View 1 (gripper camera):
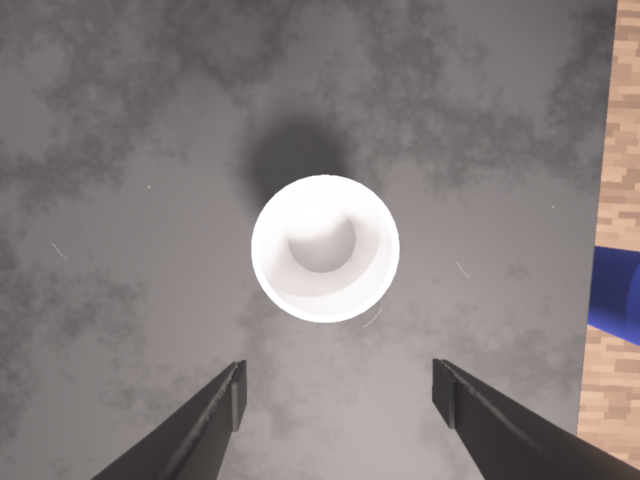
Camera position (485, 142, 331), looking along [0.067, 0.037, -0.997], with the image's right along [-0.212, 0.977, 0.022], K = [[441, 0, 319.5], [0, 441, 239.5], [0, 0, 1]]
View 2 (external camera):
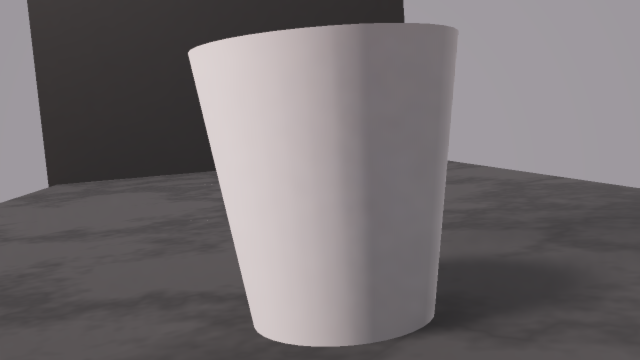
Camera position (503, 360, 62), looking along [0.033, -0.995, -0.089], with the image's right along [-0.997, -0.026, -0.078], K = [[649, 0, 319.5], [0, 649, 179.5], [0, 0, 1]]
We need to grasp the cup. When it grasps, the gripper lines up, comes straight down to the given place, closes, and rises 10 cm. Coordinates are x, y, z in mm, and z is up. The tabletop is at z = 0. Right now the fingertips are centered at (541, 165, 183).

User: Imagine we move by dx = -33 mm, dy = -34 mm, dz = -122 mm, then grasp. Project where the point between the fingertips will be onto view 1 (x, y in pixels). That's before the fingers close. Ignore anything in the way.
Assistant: (283, 240)

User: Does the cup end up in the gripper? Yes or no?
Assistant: Yes

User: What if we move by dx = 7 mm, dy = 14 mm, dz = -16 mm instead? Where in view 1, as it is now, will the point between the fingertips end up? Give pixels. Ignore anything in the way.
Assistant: (368, 387)

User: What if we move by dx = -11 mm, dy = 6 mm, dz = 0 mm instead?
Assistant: (362, 352)

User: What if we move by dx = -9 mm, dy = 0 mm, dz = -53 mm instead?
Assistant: (336, 317)

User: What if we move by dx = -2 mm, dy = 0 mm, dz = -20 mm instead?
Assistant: (337, 356)

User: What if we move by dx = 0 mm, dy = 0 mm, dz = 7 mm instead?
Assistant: (341, 388)

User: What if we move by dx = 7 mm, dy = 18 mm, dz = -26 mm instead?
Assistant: (374, 381)

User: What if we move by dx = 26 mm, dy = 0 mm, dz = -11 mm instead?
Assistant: (323, 434)
